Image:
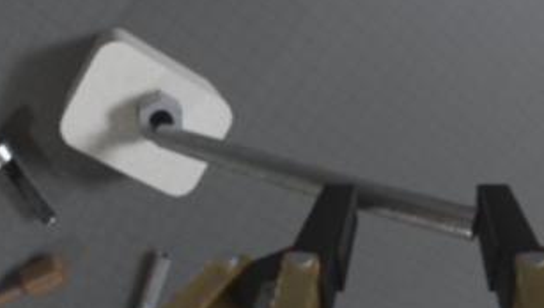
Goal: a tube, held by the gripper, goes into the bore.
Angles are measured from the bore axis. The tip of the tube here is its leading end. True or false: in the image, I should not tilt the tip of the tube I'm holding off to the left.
True
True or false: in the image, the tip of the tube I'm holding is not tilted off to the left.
False
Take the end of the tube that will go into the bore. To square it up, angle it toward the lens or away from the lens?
Away from the lens
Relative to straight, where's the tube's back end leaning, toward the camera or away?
It's leaning away from the camera.
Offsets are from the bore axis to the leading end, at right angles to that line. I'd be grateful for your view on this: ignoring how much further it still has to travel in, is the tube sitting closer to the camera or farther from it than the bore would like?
farther
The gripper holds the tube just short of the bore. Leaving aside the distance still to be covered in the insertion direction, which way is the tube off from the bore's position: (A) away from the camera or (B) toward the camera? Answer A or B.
A
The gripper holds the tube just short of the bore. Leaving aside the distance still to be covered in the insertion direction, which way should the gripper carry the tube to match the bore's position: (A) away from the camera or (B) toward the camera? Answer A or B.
B
